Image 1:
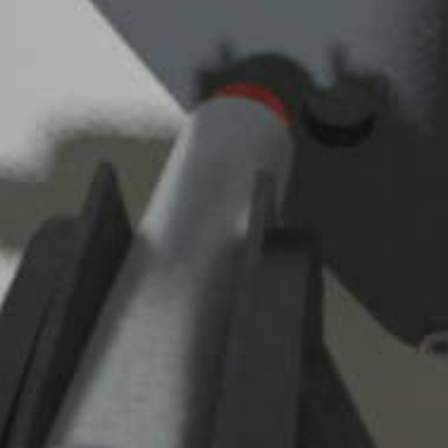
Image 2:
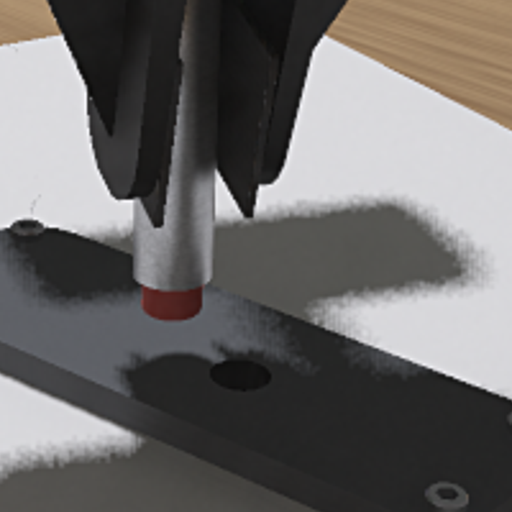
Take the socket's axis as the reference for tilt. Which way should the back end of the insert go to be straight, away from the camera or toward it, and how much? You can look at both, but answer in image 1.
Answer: Away from the camera, 2 degrees.
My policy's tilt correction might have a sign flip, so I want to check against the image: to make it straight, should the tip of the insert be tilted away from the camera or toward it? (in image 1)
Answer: The tip should be tilted toward the camera.
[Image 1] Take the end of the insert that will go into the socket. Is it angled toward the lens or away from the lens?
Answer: Away from the lens
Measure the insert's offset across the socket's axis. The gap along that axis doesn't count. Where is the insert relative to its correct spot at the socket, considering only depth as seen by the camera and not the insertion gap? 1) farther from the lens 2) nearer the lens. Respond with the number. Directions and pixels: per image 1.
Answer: 2
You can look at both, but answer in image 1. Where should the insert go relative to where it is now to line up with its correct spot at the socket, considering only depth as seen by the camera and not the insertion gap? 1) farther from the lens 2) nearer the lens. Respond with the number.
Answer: 1
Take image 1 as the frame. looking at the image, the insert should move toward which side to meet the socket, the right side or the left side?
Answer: the right side
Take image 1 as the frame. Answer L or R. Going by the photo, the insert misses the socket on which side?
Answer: L
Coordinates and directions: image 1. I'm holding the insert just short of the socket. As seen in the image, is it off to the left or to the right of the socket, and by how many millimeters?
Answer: To the left, 9.6 mm
